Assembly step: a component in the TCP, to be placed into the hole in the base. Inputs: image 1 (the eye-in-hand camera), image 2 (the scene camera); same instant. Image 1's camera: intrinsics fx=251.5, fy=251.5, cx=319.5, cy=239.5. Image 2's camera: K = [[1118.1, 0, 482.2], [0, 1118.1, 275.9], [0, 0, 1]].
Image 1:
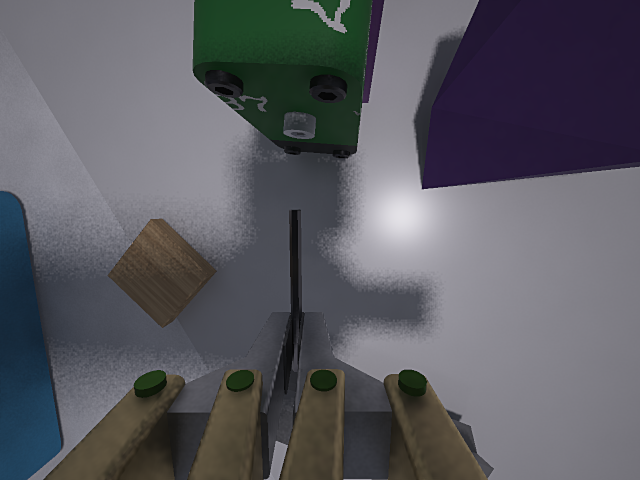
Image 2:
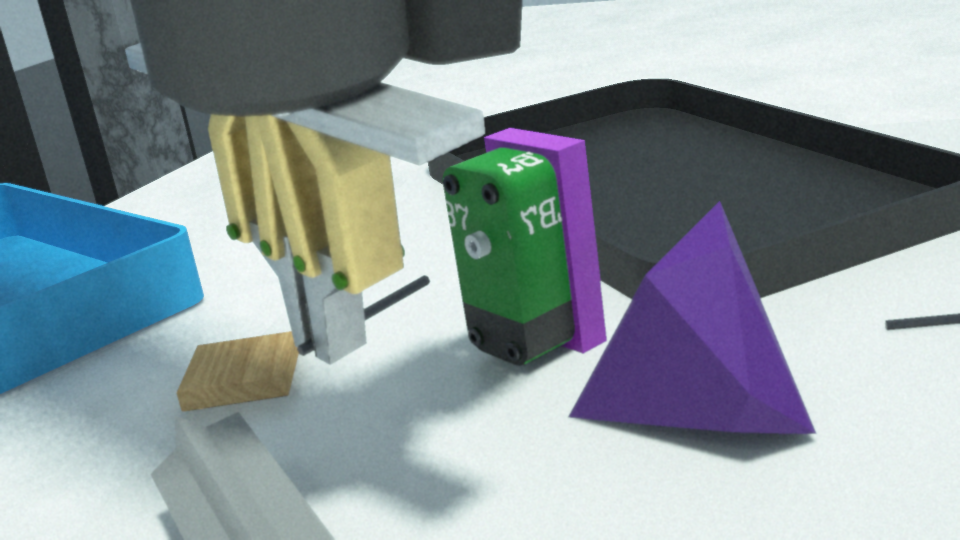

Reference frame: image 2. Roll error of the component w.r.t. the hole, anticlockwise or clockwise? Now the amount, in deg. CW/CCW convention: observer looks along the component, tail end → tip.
clockwise, 8°

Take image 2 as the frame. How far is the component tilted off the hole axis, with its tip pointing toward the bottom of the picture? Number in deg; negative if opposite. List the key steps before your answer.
Tip at (427, 279)
30 mm back along its center line: (348, 324)
If it were straight, that would be at (341, 317)
The difference has a component of 8.8 px toward the bottom of the picture
At about 3.65 px/mm, that's 8.8 / 3.65 = 2.4 mm
Its tail end leans asin(2.4 / 30) = 5° that way, so its tip points toward the top of the picture
Answer: -5

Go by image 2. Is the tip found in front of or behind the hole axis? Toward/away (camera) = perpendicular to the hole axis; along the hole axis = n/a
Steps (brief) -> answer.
Image 2: tip at (427, 279), hole at (472, 247)
Image 1: tip at (295, 209), hole at (299, 134)
Let g be the gap along the axis, d the offset away from image 2's camera, and s the offset downward in image 2
s ≈ 3.3 mm
In image 2 it looks 15.8 mm out along the axis: 0.83 g + 0.56 d = 15.8
In image 1 it looks 0.6 mm across the axis (right is positive): -0.78 d + 0.62 s = 0.6
Solving: g = 17.8 mm, d = 1.9 mm
Answer: behind

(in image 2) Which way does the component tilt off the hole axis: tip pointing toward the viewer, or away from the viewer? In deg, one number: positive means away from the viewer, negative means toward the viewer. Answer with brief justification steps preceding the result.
If it were straight, the component would be seen about 59° from end-on
It's seen about 56° from end-on
Its tail end leans 59 - 56 = 3° toward the viewer, so its tip points away from the viewer
Answer: 3

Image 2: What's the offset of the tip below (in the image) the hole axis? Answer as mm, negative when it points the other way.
3.3
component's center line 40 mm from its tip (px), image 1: (297, 348)
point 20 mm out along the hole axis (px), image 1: (292, 218)
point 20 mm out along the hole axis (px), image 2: (419, 270)
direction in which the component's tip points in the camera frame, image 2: [0.69, -0.41, 0.60]
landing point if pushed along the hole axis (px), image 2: (474, 258)
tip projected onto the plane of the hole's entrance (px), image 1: (301, 138)
